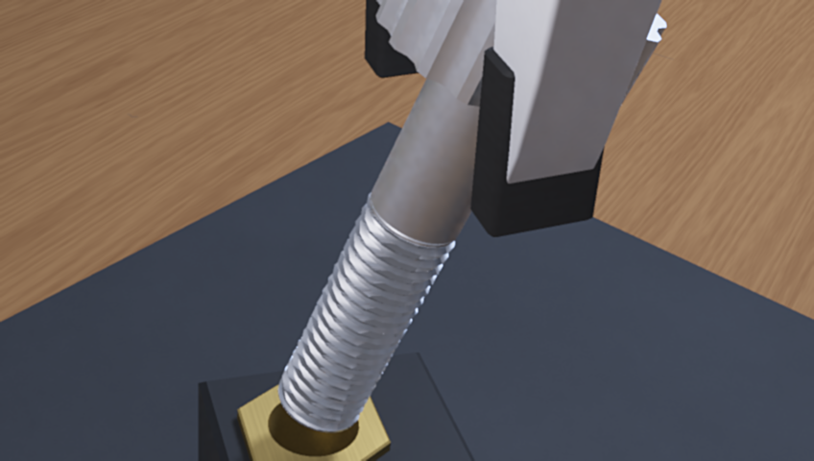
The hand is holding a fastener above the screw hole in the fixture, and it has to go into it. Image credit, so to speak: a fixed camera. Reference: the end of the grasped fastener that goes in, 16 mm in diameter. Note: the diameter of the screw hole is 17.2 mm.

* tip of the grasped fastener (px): [317, 401]
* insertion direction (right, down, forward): [-0.10, 0.83, 0.55]
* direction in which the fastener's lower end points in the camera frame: [-0.39, 0.74, 0.54]
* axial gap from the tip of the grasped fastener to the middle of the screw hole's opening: 9.8 mm
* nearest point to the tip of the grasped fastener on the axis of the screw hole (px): [316, 384]
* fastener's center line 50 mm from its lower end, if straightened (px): [335, 161]
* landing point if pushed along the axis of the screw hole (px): [314, 441]
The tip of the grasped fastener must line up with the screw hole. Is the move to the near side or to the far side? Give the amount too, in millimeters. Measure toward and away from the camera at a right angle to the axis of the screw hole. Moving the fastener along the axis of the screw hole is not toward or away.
far side, 4.5 mm
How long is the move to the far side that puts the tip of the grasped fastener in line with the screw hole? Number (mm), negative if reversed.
4.5
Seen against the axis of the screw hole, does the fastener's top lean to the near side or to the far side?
near side
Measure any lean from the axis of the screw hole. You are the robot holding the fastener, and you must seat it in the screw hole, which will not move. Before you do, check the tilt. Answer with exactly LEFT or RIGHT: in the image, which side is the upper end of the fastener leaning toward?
RIGHT
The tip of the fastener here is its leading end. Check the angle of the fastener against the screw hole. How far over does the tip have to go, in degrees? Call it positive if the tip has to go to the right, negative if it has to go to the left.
+17.1°
